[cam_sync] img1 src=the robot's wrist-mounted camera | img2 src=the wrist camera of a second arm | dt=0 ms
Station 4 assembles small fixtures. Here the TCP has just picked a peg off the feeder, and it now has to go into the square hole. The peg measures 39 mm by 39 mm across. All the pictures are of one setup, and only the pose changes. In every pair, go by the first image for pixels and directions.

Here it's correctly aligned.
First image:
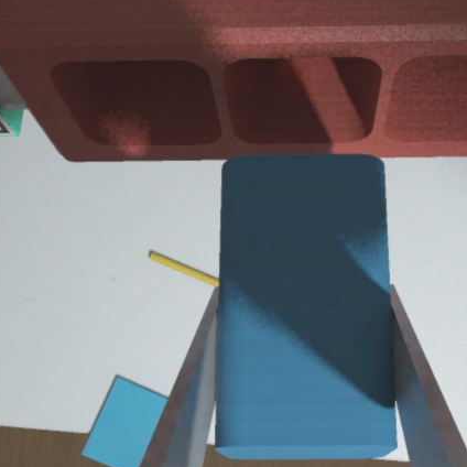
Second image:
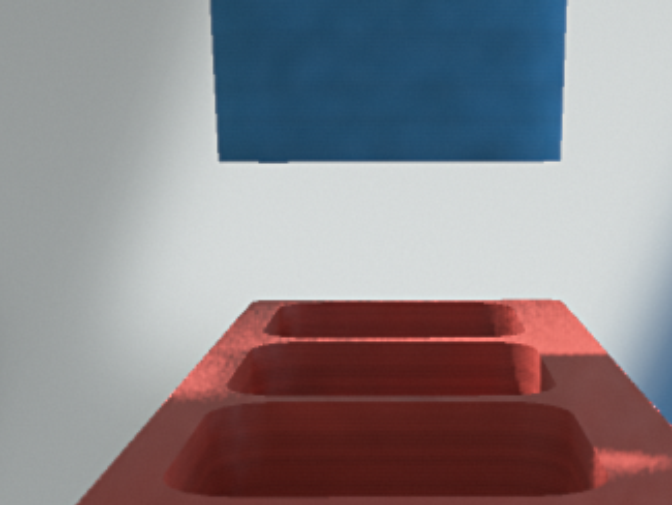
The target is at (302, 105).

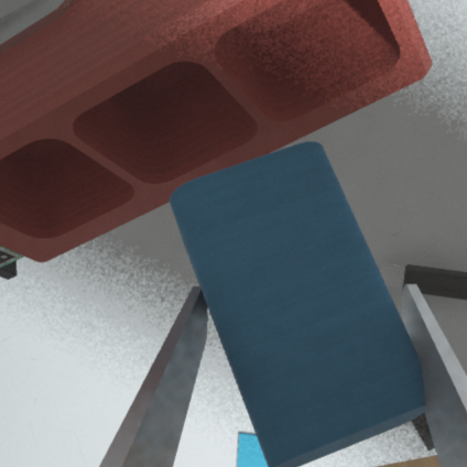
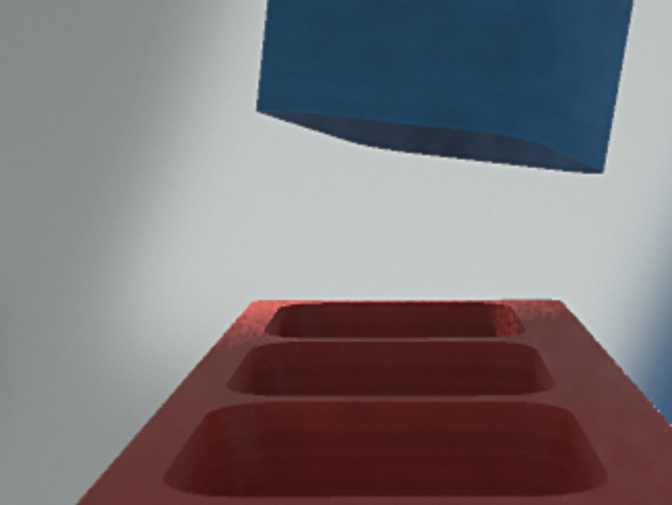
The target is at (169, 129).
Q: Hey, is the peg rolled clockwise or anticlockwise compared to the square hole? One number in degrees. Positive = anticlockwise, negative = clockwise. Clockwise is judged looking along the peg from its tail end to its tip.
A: -24.9

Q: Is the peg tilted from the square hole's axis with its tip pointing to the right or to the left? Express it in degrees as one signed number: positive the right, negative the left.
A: -8.4

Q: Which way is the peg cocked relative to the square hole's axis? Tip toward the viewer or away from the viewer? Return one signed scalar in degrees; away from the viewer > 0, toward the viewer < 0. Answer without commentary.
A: -5.4

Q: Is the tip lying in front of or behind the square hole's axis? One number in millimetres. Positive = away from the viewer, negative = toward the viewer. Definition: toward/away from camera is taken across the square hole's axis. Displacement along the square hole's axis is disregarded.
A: -1

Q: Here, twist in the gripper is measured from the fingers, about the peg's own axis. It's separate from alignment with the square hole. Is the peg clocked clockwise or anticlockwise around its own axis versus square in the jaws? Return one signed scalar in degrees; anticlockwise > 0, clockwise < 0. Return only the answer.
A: -2.7
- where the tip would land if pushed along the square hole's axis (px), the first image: (229, 115)
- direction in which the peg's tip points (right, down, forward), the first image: [-0.37, -0.89, 0.25]

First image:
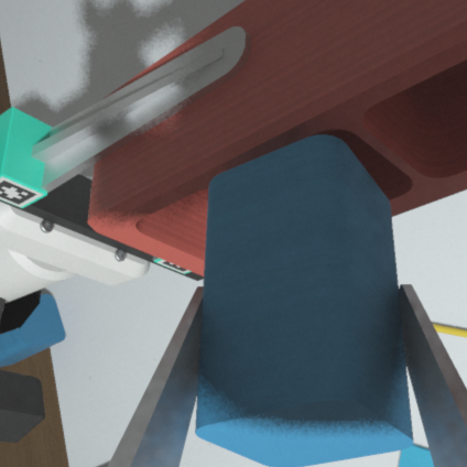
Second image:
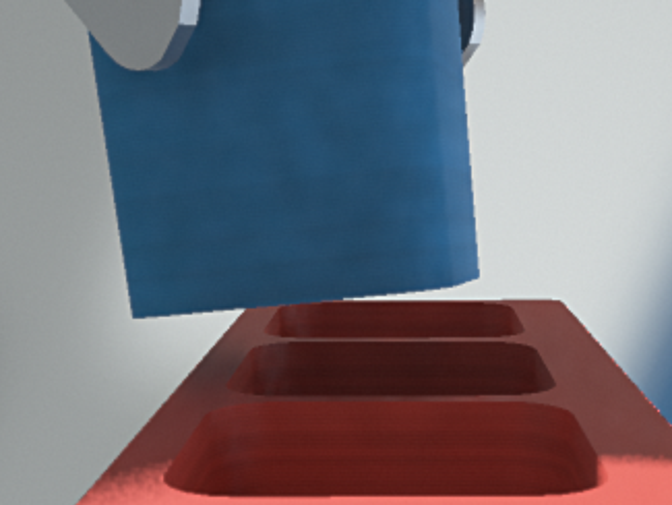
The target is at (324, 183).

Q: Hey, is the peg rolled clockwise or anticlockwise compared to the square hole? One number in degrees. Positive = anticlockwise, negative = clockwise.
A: -9.4

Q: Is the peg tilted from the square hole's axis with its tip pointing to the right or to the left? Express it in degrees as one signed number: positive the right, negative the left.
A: -0.6

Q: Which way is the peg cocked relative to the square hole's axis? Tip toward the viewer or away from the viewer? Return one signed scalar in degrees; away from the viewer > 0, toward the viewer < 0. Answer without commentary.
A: 7.4

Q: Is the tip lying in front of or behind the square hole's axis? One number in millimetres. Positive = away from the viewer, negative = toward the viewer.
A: -7

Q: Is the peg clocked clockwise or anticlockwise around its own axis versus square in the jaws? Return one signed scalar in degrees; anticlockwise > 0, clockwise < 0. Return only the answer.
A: 29.3
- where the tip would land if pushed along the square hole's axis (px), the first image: (301, 169)
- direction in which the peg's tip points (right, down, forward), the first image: [-0.01, -0.89, 0.46]
